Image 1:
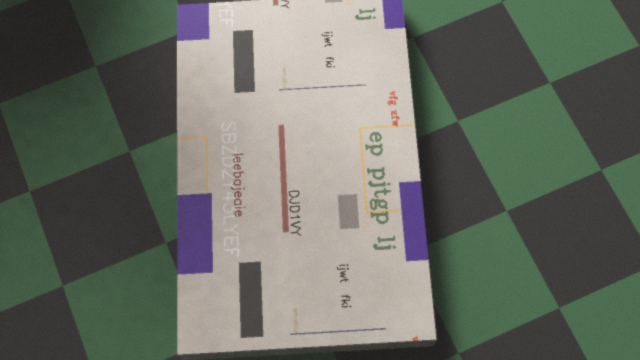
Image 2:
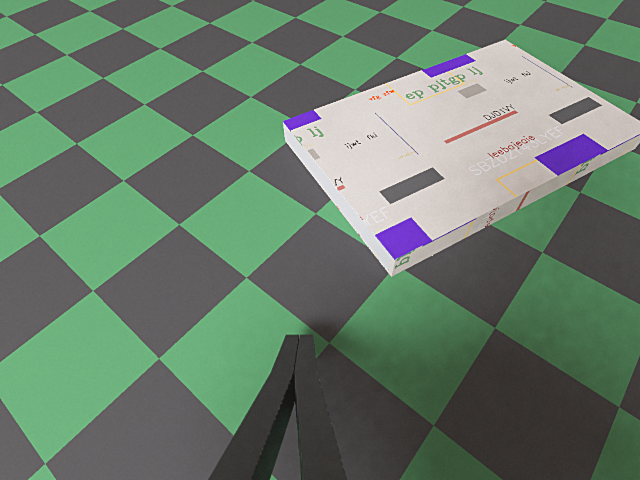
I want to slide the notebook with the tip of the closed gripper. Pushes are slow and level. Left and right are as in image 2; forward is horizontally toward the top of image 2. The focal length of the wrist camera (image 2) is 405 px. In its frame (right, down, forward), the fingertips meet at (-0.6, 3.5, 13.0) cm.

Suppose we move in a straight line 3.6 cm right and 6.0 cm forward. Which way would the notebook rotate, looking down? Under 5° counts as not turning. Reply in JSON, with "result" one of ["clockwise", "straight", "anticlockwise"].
{"result": "straight"}
